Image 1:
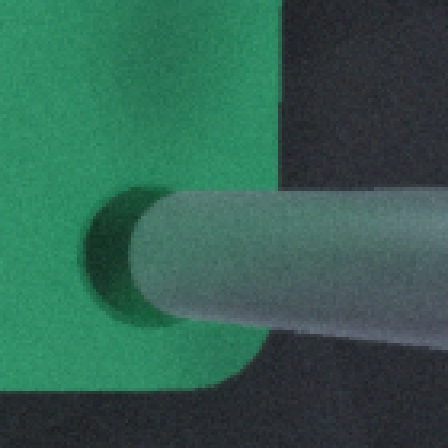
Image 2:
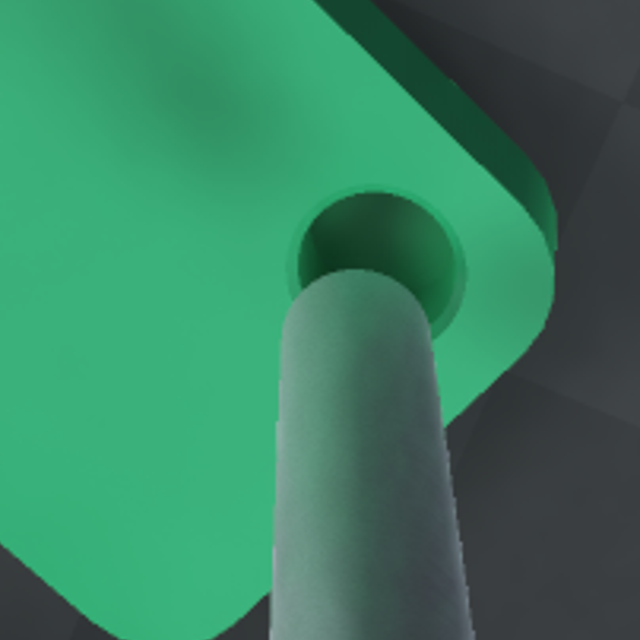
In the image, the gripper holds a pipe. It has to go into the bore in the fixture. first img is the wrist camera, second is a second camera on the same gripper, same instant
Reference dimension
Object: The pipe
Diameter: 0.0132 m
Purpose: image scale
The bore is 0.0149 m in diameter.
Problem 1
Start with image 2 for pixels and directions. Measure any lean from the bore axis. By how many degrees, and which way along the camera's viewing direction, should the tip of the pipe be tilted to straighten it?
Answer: 6° toward the camera
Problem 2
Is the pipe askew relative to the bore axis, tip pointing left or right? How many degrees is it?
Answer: Left, 4°
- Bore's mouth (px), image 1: [152, 252]
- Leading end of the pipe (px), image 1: [189, 254]
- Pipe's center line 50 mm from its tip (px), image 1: [406, 266]
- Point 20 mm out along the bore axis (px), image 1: [197, 257]
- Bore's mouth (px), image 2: [376, 272]
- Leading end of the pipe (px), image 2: [356, 343]
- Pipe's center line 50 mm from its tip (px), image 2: [365, 520]
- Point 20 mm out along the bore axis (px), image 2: [361, 348]
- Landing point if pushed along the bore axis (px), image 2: [370, 273]
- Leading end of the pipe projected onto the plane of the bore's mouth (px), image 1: [148, 249]
